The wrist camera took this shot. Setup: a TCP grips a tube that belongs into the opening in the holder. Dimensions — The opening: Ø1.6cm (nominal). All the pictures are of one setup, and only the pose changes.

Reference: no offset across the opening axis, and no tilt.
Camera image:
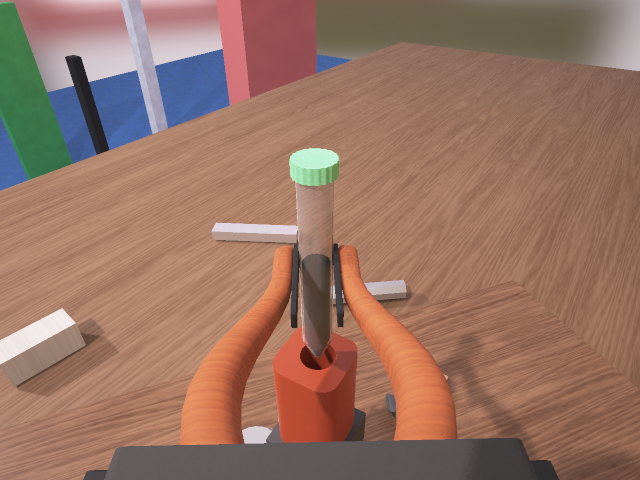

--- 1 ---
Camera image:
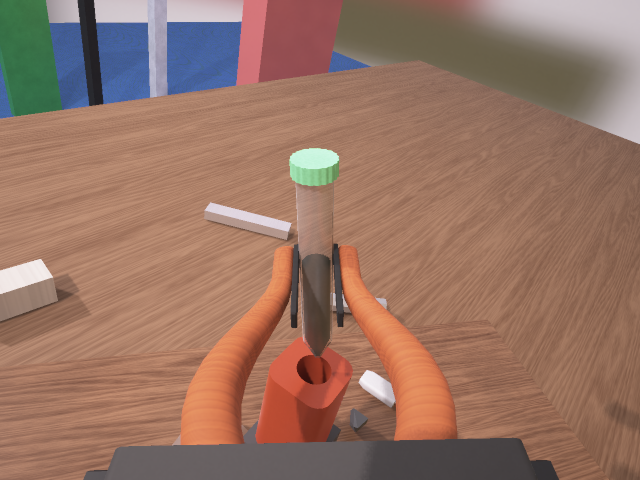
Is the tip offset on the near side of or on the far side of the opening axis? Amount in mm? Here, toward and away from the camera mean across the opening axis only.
Far side, 2 mm
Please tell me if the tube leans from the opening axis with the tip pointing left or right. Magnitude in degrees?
Right, 12°
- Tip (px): (317, 355)
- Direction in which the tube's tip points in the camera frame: [0.01, 0.82, 0.57]
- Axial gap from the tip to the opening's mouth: 8 mm

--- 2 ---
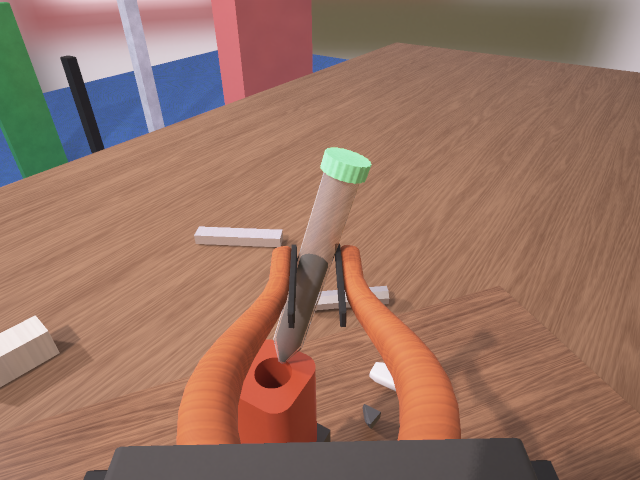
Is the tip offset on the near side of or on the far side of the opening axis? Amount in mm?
Far side, 4 mm
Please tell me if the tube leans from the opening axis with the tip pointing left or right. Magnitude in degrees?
Left, 17°
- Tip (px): (282, 360)
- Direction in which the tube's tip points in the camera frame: [-0.27, 0.84, 0.47]
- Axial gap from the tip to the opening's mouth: 2 mm

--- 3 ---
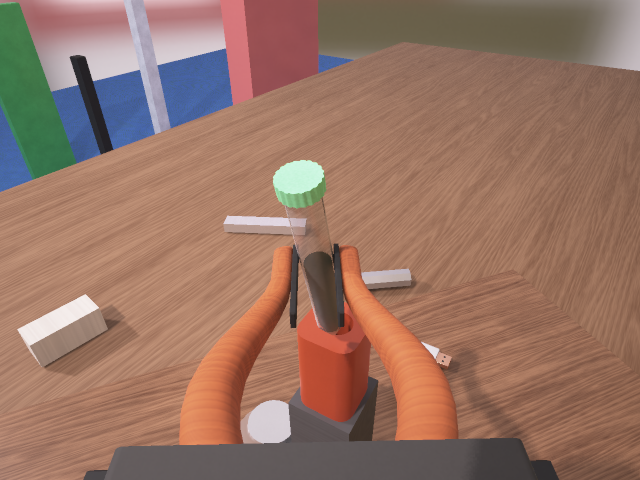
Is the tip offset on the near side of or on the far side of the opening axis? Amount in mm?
Near side, 12 mm
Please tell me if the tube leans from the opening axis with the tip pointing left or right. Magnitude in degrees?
Right, 7°
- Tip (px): (333, 332)
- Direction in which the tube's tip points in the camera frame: [0.14, 0.66, 0.74]
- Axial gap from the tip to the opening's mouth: 6 mm

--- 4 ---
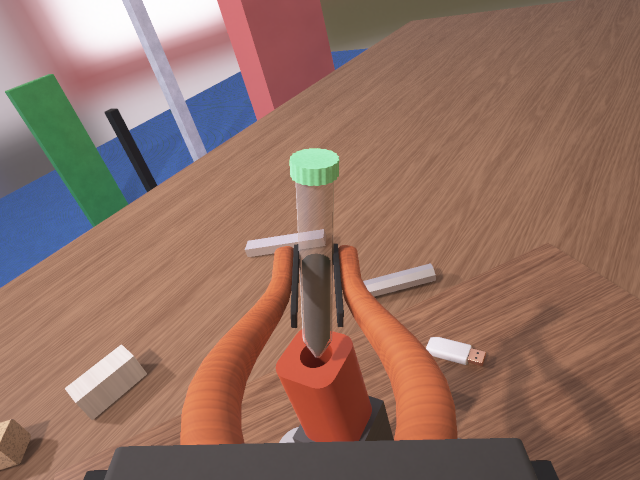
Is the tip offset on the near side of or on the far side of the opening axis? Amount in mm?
Near side, 10 mm
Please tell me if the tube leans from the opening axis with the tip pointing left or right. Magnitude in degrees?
Left, 13°
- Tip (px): (317, 355)
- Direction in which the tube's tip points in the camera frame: [0.01, 0.82, 0.57]
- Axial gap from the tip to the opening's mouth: 10 mm

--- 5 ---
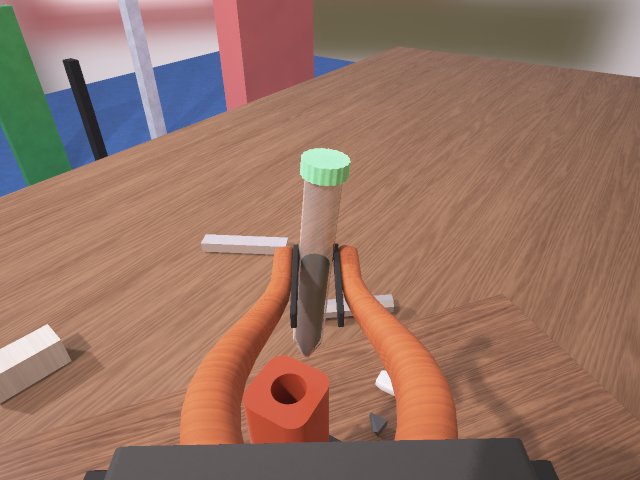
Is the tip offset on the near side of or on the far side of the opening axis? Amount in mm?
Far side, 8 mm
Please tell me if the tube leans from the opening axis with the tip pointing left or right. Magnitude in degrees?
Left, 5°
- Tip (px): (306, 355)
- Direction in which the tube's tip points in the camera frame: [-0.08, 0.82, 0.57]
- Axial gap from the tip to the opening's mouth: 11 mm

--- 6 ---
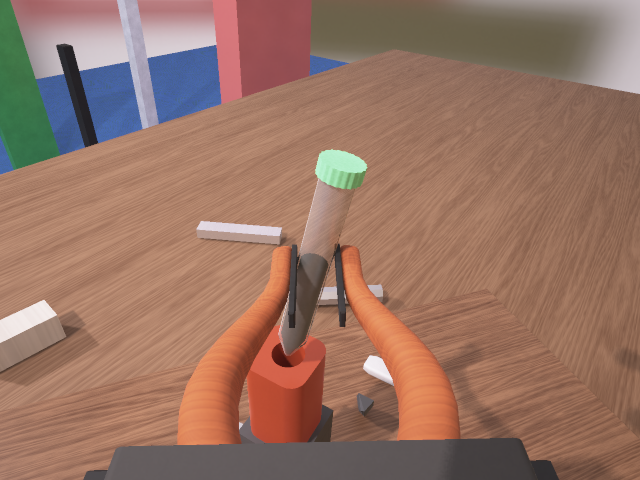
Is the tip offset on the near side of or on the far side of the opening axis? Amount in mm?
Near side, 9 mm
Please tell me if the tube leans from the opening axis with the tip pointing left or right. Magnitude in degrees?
Left, 11°
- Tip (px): (288, 353)
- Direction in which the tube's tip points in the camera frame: [-0.23, 0.80, 0.56]
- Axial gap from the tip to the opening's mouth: 11 mm

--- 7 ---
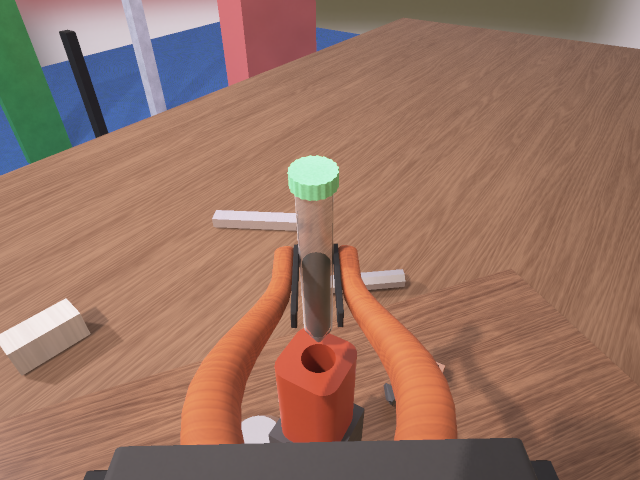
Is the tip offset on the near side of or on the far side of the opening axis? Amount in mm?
Far side, 6 mm
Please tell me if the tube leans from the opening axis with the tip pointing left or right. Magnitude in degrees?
Right, 1°
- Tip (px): (318, 339)
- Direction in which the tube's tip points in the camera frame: [0.02, 0.71, 0.70]
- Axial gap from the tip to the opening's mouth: 6 mm
